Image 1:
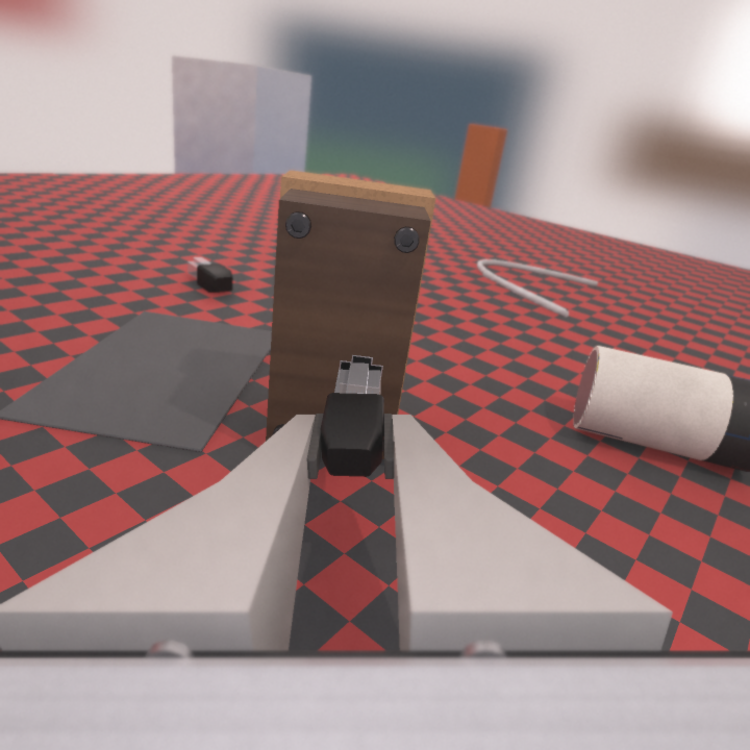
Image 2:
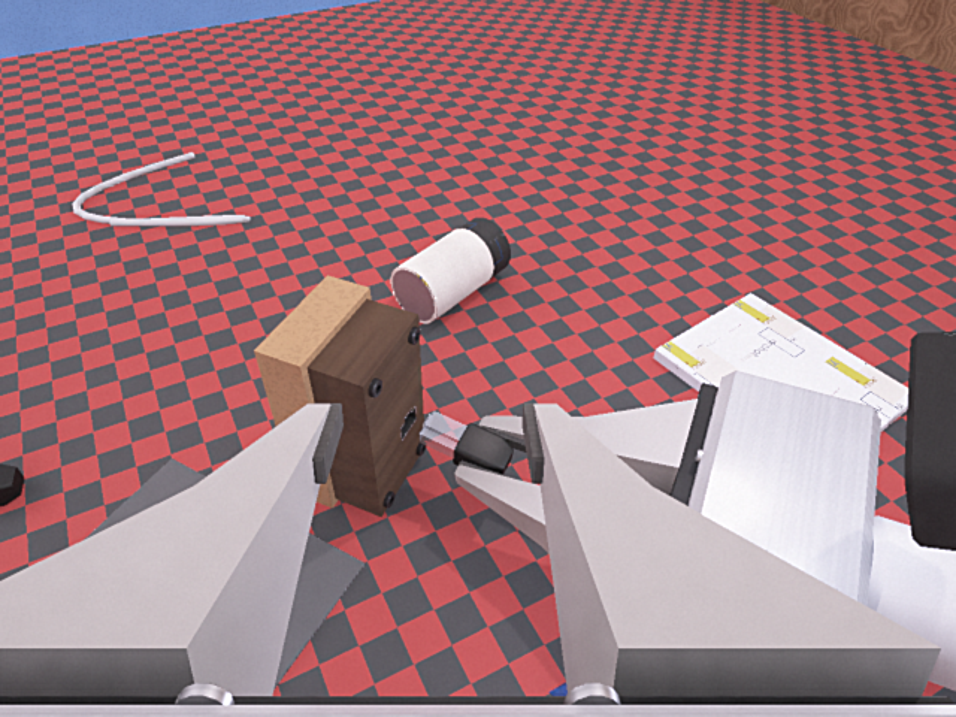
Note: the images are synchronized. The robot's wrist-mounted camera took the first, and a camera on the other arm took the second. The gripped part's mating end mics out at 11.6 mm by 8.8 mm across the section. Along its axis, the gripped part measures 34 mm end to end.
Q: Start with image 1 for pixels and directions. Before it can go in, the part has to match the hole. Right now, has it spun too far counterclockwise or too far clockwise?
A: counterclockwise
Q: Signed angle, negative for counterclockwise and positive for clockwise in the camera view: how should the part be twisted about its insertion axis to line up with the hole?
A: 7°
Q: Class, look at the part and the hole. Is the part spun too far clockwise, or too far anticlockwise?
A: anticlockwise
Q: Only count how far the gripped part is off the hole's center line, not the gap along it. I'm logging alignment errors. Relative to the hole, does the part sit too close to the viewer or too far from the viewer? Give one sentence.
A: It sits too close to the viewer.
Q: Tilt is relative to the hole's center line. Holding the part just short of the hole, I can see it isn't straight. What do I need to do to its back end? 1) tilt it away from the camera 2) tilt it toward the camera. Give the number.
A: 2
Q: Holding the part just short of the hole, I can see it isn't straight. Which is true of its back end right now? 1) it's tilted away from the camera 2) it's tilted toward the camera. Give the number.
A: 1
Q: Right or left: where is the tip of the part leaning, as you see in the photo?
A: right
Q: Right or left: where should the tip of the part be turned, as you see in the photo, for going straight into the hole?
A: left
